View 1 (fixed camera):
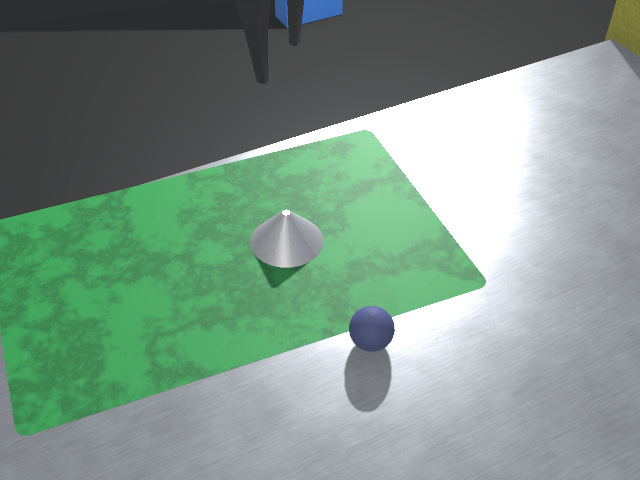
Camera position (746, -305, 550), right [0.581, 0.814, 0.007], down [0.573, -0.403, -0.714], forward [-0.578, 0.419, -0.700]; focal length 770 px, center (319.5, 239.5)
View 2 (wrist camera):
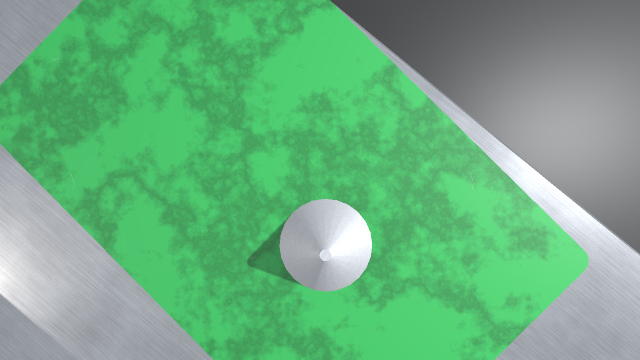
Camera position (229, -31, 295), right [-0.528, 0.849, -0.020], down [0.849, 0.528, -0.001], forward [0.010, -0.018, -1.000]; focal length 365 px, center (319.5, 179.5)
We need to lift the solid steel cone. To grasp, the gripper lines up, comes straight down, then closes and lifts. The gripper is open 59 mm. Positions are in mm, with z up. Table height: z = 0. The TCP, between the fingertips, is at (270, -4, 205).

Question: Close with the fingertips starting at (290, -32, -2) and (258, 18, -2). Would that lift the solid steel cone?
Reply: No.
